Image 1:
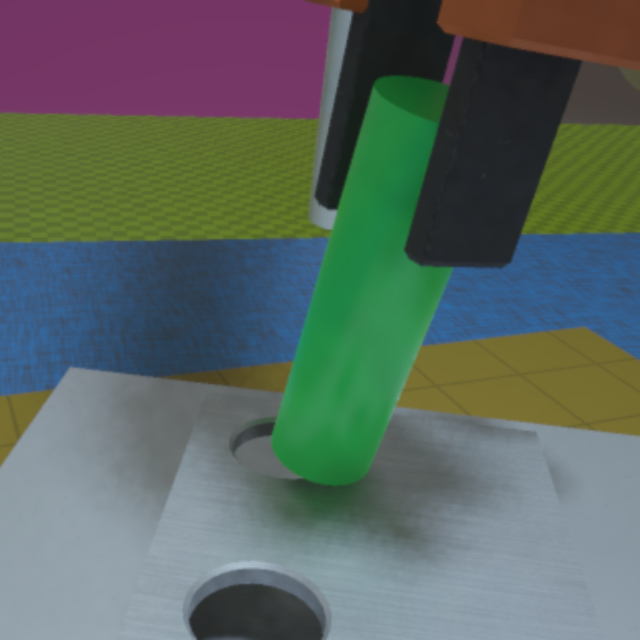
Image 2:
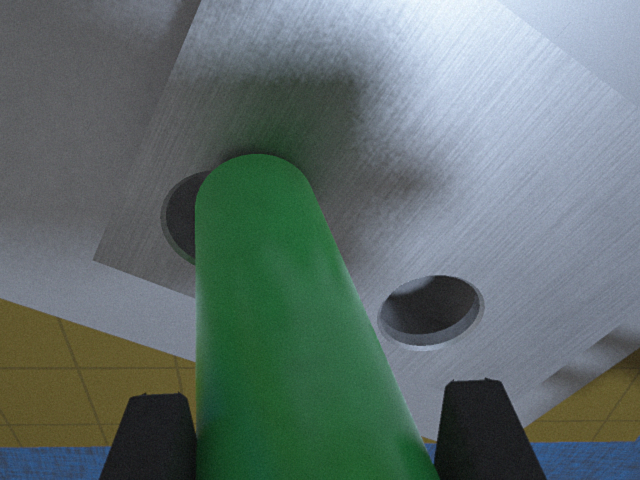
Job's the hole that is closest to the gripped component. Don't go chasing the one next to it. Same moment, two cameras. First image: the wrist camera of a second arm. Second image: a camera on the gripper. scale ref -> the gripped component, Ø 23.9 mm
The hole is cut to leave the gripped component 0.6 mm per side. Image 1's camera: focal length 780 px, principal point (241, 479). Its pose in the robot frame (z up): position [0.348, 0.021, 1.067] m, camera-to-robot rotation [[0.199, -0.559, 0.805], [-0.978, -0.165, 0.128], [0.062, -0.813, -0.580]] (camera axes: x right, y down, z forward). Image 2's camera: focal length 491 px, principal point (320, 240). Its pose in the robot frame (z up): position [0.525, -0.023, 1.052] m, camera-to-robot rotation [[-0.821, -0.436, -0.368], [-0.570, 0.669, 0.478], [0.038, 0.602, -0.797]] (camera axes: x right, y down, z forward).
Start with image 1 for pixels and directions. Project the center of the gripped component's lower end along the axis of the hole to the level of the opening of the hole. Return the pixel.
(320, 457)
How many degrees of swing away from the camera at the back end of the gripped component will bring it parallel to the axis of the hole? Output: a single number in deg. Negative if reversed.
7
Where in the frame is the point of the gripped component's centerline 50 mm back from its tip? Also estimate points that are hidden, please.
(390, 254)
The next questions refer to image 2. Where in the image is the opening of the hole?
(225, 225)
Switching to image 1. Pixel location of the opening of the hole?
(285, 446)
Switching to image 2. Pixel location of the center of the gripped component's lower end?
(256, 209)
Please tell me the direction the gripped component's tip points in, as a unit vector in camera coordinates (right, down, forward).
[-0.21, -0.53, 0.82]
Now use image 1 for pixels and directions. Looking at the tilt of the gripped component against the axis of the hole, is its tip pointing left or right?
Left
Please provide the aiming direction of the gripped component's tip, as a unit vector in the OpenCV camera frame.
[-0.19, 0.72, 0.67]
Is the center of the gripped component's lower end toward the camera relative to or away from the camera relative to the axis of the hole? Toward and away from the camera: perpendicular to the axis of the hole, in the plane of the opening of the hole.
Toward
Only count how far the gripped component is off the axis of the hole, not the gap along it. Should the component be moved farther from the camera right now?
Yes
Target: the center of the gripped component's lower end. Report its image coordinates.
(321, 449)
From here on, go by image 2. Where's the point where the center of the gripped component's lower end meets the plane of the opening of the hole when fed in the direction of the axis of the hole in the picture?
(256, 203)
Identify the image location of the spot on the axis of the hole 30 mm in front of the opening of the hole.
(204, 332)
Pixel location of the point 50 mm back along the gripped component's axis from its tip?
(299, 412)
